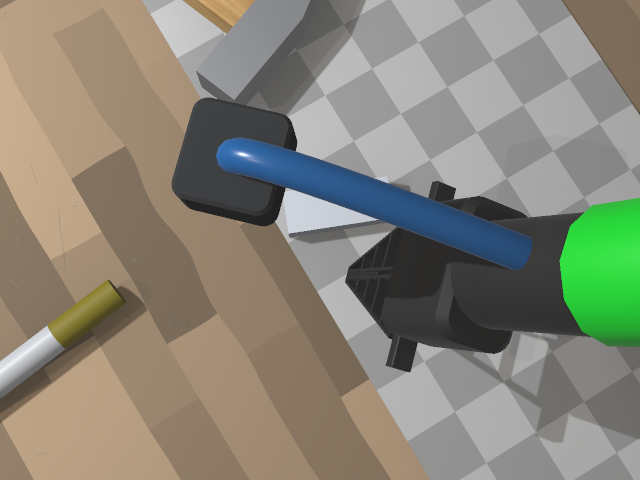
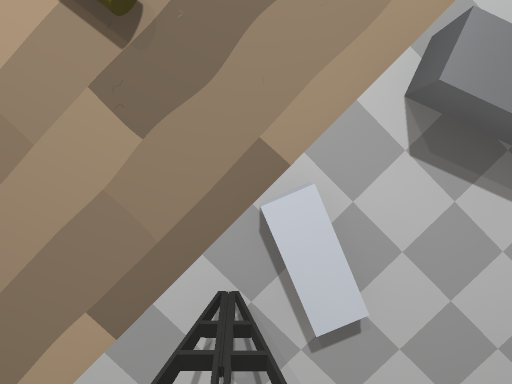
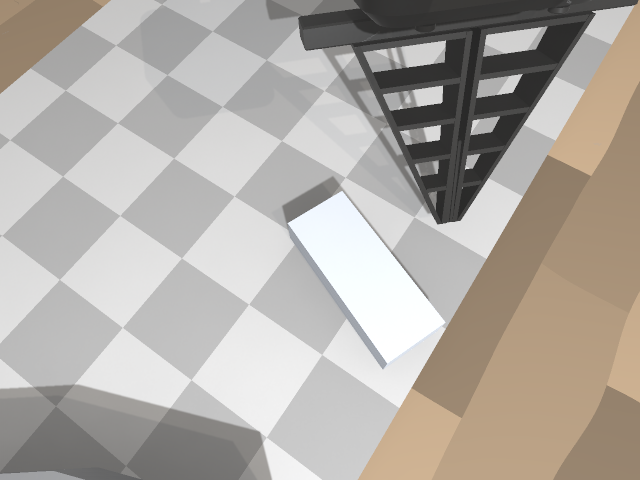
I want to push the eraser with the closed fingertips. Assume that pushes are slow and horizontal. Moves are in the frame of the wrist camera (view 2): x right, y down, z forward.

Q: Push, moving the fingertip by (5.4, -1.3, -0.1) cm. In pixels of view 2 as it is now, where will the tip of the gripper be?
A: (357, 265)

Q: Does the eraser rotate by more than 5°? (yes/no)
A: yes
